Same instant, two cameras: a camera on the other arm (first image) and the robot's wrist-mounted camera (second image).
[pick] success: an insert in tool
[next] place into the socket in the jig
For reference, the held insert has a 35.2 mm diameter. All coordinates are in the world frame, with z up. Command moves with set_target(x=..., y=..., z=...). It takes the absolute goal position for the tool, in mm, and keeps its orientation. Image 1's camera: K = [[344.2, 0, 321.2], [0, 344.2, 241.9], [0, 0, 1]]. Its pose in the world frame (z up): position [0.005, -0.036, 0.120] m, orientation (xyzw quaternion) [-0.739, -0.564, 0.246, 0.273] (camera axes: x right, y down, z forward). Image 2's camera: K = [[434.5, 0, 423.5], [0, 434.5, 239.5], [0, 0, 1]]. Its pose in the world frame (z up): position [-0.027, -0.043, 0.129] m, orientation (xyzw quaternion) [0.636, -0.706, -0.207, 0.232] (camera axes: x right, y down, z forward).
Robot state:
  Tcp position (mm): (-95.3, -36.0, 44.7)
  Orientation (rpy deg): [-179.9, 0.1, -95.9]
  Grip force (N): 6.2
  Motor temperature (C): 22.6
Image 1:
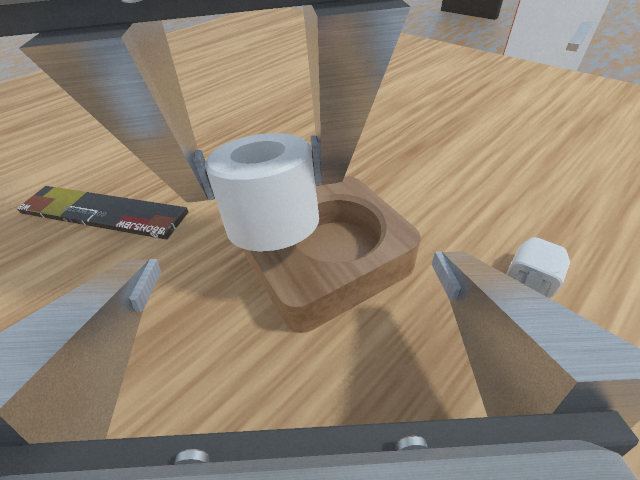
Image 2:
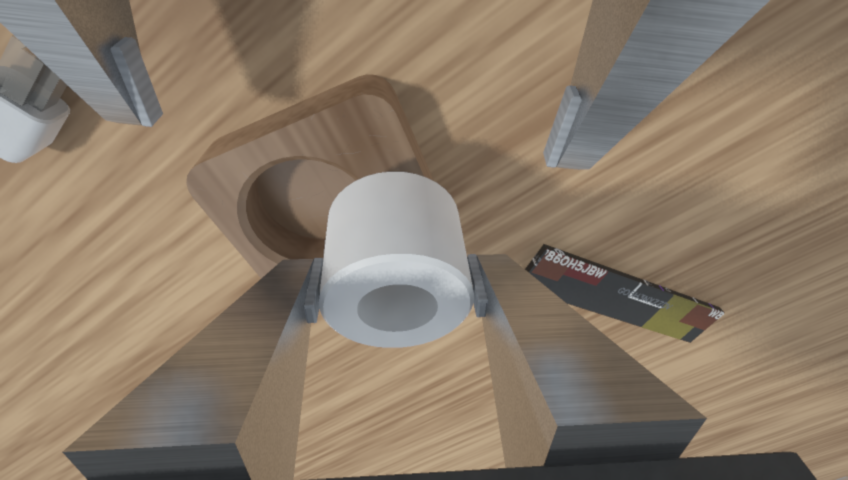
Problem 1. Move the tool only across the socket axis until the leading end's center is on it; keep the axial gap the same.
set_target(x=-98.7, y=-10.2, z=44.7)

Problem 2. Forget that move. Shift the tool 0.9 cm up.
set_target(x=-95.3, y=-36.0, z=53.7)

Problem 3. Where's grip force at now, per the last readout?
6.2 N
